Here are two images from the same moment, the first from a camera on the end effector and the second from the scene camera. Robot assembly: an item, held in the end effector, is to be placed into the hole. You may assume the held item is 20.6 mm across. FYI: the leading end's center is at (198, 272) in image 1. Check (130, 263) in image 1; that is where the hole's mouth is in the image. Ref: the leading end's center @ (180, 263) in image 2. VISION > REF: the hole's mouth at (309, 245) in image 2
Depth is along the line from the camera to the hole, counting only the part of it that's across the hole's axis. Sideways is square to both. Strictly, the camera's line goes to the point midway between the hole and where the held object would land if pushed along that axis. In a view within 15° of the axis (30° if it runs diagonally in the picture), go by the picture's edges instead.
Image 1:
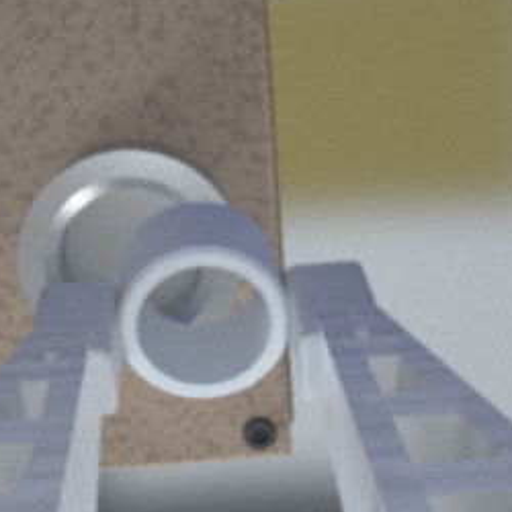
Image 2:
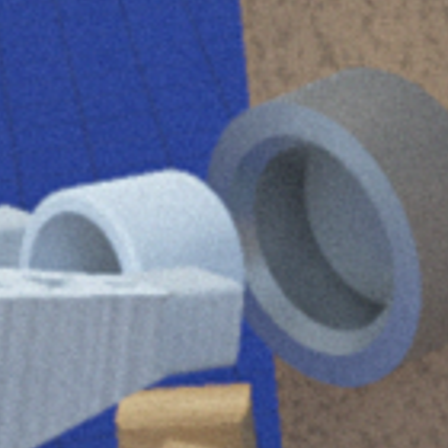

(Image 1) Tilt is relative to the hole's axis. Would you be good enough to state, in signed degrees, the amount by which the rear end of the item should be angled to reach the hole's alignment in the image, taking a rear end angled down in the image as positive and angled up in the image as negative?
-9.9°

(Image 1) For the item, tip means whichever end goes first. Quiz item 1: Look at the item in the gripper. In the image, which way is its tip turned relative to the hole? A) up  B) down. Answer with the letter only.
A

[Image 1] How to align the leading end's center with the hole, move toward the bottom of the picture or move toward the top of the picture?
down

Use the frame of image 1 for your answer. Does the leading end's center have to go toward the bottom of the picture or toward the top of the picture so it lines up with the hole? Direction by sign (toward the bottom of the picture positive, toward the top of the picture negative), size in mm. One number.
1.6

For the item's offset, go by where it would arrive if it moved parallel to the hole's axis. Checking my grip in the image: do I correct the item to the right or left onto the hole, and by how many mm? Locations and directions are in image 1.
Left, 9.8 mm

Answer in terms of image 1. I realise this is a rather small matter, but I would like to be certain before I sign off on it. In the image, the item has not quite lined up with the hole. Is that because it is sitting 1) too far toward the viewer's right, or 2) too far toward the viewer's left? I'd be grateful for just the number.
1

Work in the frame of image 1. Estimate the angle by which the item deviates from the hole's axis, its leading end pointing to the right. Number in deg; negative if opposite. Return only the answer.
-1.5

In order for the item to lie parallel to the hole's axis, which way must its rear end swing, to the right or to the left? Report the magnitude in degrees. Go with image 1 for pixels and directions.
1.5° left
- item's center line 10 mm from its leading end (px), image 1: (201, 307)
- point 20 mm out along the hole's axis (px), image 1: (121, 305)
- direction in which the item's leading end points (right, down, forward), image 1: [-0.01, -0.43, 0.90]
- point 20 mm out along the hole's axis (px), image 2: (178, 307)
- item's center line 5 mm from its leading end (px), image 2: (146, 270)
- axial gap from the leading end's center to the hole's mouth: 10.5 mm
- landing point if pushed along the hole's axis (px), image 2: (247, 232)
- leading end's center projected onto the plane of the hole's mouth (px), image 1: (196, 253)

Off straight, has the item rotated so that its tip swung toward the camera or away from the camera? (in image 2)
Away from the camera
